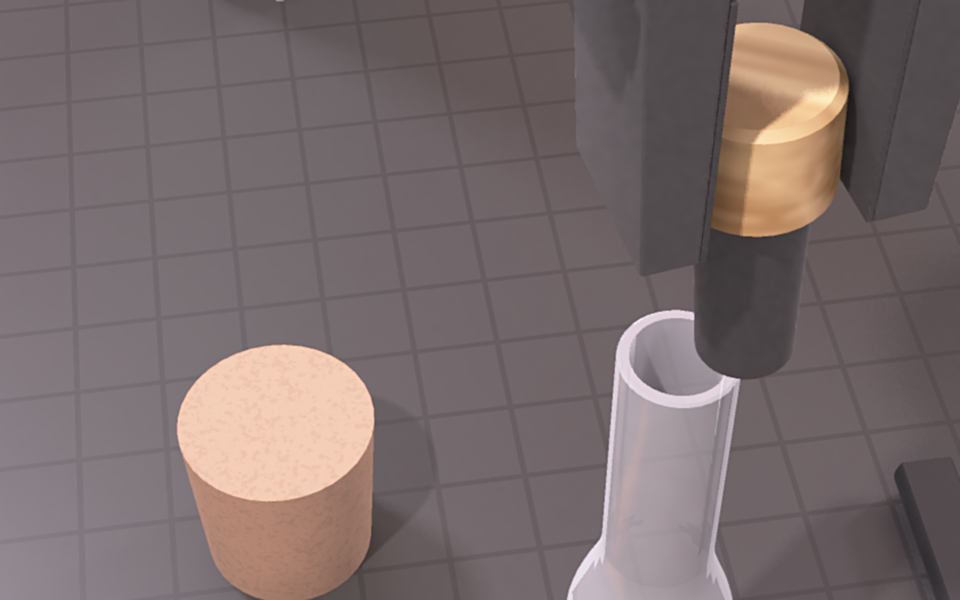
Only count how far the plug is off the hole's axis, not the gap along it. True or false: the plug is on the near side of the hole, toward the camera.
True
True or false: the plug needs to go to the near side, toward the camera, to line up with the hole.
False
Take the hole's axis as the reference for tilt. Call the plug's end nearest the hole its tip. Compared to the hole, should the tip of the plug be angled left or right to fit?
Left.
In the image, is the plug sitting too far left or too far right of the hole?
Right
